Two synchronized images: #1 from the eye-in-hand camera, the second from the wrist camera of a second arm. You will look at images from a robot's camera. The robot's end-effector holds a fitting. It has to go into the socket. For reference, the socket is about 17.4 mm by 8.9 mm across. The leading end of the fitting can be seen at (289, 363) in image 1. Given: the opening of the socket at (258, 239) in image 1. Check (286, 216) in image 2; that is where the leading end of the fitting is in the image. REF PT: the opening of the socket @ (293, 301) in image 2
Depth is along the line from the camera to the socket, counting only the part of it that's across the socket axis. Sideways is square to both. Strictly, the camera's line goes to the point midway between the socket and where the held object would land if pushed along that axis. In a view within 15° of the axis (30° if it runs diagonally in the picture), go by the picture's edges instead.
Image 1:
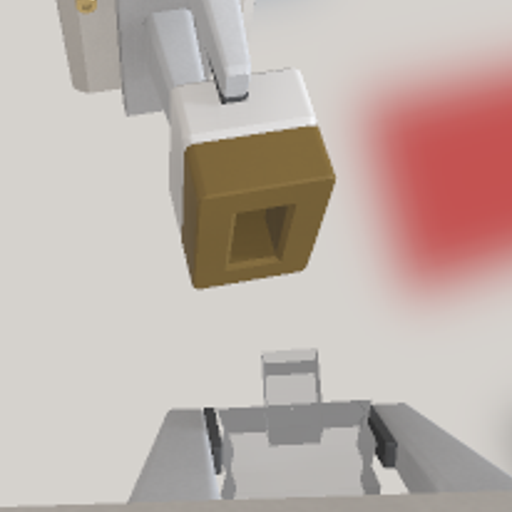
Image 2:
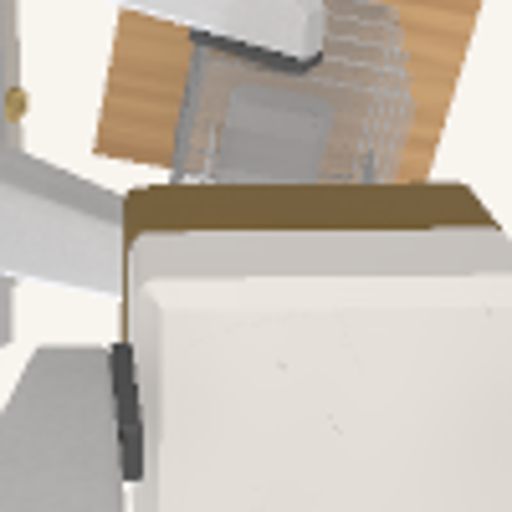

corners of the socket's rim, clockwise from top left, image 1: (237, 216), (290, 207), (276, 260), (229, 268)
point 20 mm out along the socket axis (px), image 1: (287, 343)
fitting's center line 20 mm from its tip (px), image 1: (298, 484)
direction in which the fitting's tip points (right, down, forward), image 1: [-0.03, -0.96, 0.27]
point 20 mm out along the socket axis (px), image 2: (264, 225)
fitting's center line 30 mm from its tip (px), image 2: (283, 94)
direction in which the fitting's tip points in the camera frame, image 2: [-0.10, 0.48, -0.87]
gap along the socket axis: 22.6 mm
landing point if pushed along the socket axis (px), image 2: (322, 301)
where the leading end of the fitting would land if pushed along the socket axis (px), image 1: (257, 247)
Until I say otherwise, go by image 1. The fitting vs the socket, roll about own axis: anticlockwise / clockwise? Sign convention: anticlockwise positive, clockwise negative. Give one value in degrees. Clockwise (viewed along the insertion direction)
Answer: 10
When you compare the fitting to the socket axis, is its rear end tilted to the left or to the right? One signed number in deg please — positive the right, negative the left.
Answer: -11
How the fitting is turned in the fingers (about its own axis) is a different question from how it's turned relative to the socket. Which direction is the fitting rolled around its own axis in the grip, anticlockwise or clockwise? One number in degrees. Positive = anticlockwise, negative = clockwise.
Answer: 10
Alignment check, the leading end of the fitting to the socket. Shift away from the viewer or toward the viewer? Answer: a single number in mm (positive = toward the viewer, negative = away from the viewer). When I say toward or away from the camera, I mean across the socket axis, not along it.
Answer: 2.5
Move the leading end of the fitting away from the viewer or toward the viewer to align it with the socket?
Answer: toward
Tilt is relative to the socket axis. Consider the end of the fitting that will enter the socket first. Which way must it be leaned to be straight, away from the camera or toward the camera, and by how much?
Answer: Away from the camera, 5°
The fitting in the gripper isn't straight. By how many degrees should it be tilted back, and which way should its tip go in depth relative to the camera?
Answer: 5°, tip away from the camera
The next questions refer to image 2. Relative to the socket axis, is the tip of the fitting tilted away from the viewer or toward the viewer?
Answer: away
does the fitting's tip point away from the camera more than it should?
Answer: yes
